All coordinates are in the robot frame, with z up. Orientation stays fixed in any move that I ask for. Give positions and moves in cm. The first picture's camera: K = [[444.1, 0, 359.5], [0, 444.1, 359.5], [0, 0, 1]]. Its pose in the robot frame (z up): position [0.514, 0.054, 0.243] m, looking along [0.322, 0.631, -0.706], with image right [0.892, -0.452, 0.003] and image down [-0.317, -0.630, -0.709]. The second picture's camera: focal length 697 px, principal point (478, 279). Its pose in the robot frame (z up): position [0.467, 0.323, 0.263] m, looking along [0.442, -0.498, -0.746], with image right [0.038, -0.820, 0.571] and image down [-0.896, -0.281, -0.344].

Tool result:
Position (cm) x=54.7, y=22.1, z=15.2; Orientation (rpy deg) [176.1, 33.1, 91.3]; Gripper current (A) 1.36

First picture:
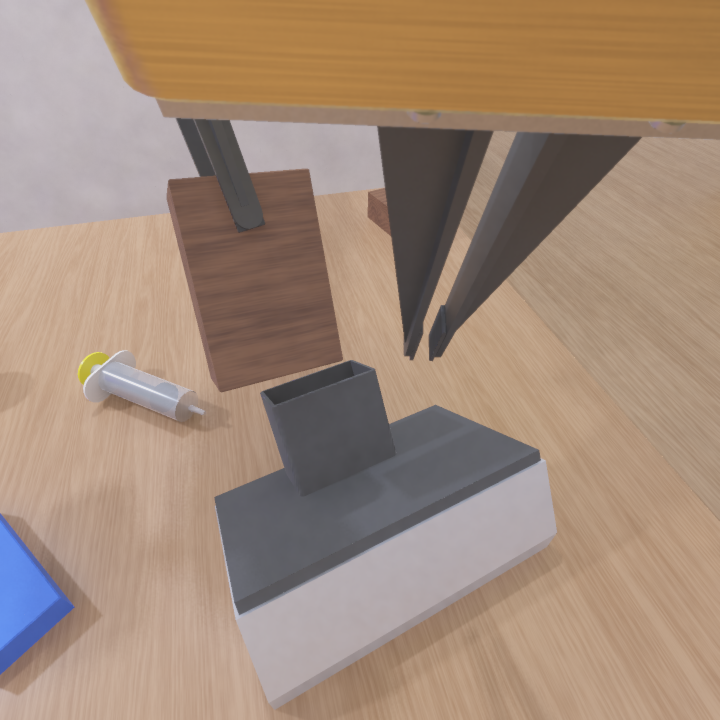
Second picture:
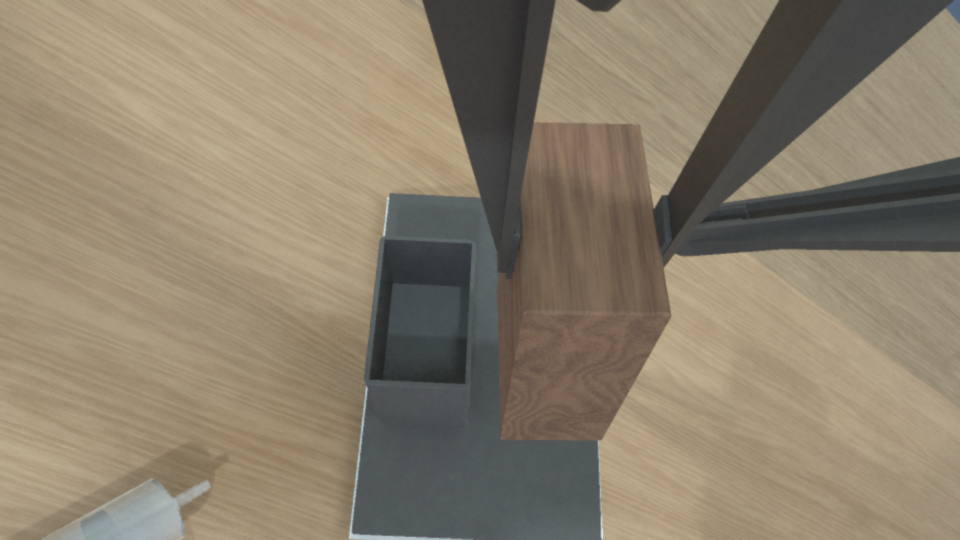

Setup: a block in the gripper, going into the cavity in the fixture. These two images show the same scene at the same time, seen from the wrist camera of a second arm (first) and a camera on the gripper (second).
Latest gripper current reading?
1.36 A
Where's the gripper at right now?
x=54.7, y=22.1, z=15.2
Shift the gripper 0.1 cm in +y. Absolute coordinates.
x=54.7, y=22.2, z=15.2
